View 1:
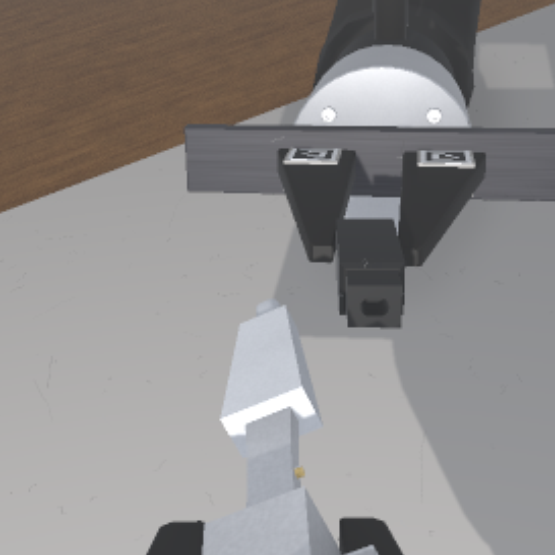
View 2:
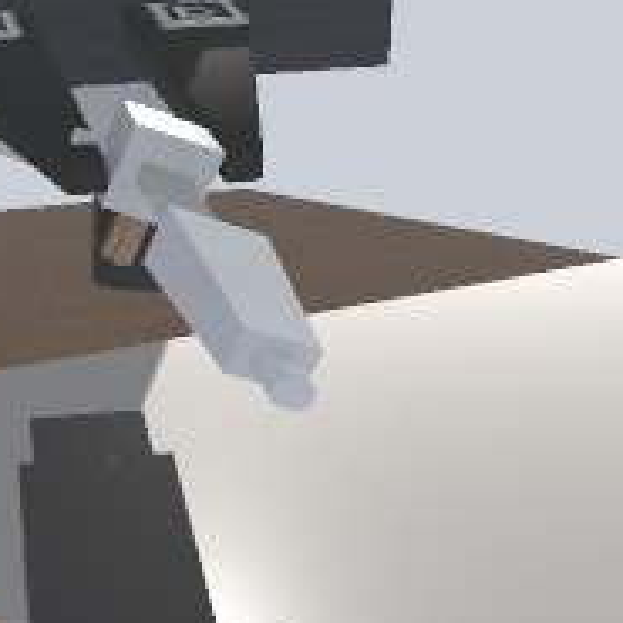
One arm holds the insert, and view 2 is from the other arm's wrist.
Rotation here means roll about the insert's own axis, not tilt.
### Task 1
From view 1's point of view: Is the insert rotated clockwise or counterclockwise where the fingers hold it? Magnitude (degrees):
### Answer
23.7 degrees counterclockwise
